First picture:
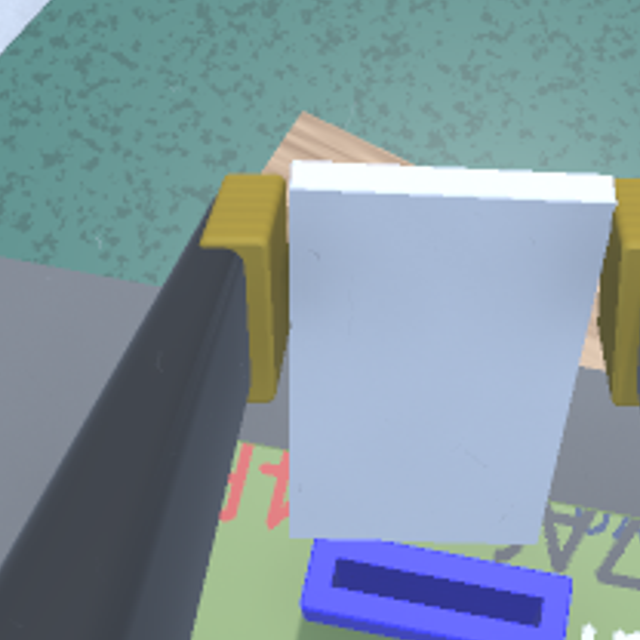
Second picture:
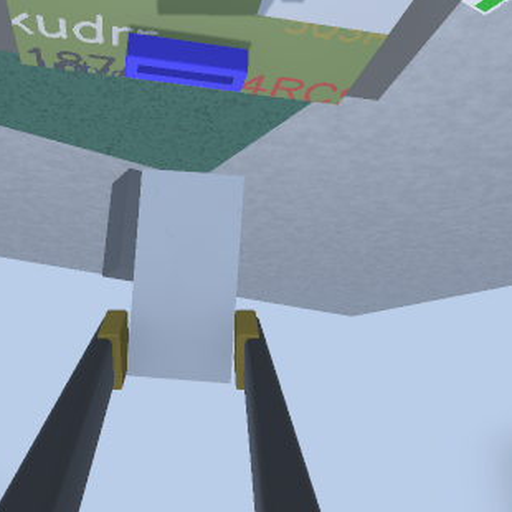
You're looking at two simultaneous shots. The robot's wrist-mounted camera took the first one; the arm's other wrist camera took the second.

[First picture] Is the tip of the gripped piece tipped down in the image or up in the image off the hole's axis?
down
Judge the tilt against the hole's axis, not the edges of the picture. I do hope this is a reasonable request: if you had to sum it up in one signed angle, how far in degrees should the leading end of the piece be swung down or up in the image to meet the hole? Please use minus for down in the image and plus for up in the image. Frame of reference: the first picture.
+18°
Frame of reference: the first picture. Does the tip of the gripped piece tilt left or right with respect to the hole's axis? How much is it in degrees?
2° left
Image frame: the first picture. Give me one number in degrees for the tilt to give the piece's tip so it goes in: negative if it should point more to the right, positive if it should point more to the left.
-2°
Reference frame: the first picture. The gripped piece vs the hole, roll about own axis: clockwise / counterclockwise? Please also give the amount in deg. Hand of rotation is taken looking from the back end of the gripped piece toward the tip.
10° counterclockwise
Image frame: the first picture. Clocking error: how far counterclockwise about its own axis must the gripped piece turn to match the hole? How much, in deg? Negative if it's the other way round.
-10
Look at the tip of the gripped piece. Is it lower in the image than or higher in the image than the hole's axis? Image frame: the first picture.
higher
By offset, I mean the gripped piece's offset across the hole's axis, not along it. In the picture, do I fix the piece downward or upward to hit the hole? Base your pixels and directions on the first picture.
Fix it downward in the picture.
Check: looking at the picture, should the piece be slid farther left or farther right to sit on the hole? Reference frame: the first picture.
Farther right
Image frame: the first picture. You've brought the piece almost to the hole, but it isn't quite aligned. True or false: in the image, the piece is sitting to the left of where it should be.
True
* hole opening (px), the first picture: (437, 592)
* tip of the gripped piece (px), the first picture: (413, 528)
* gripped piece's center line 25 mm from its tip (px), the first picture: (426, 416)
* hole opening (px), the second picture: (185, 75)
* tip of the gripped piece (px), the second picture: (193, 172)
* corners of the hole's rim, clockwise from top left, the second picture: (137, 64), (234, 77), (231, 84), (137, 72)
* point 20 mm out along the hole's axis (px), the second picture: (182, 126)
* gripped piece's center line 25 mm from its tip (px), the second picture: (187, 251)
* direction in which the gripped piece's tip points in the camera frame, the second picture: [0.07, -1.00, 0.07]
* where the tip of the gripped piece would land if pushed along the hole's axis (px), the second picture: (198, 76)
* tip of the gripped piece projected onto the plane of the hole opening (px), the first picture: (409, 586)
